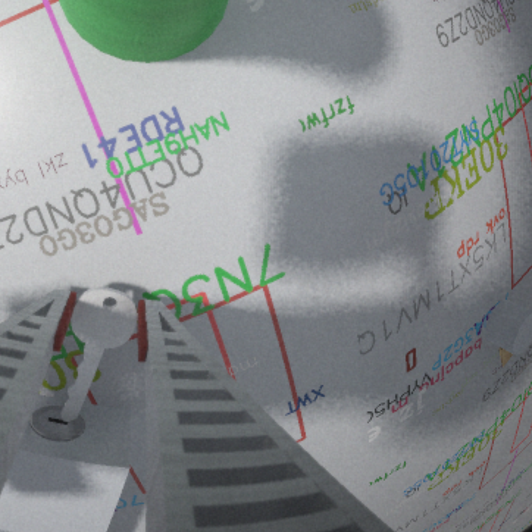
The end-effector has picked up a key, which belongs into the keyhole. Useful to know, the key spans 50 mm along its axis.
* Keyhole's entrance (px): (57, 421)
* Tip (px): (65, 419)
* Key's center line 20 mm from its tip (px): (83, 373)
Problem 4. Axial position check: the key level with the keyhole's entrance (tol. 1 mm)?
Yes
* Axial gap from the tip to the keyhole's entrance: 0.3 mm
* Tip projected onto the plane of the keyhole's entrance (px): (65, 420)
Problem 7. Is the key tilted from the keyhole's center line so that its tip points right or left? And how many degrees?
8° left
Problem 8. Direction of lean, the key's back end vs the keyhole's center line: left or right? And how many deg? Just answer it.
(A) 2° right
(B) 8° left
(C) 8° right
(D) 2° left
C
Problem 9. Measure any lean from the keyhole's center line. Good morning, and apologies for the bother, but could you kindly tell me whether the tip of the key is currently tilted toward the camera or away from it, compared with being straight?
Toward
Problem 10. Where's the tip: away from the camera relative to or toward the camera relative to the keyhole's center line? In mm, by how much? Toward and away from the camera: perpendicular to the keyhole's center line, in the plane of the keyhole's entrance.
1.0 mm away
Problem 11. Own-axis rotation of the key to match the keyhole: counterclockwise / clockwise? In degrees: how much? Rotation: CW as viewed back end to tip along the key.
Can't tell exactly from this view: somewhere between 12° clockwise and 18° counterclockwise. A closer look or another angle would help.
